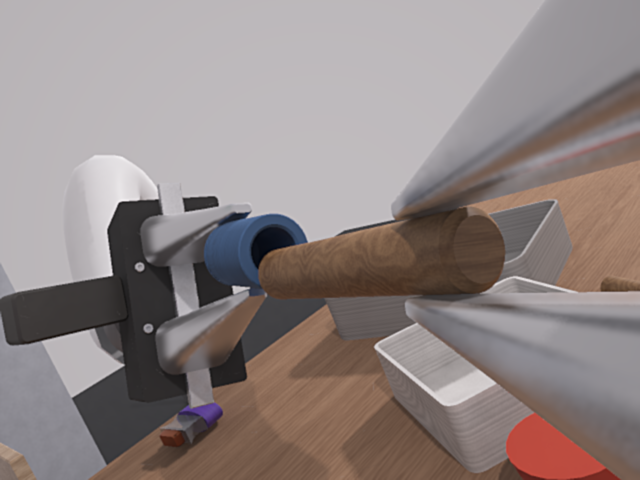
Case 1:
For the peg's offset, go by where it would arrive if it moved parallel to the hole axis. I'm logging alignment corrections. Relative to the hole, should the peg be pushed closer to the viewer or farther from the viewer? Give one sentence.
It should be pushed closer to the viewer.
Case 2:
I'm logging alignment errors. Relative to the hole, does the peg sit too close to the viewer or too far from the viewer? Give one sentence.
It sits too far from the viewer.
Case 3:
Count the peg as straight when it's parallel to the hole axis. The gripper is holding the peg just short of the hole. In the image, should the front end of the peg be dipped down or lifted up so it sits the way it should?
up
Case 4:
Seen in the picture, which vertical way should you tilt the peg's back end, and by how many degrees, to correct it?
Down, 3.8°
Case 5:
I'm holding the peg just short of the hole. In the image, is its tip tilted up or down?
Down
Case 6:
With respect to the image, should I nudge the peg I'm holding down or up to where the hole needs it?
up
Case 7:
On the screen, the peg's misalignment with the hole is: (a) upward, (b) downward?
(b) downward
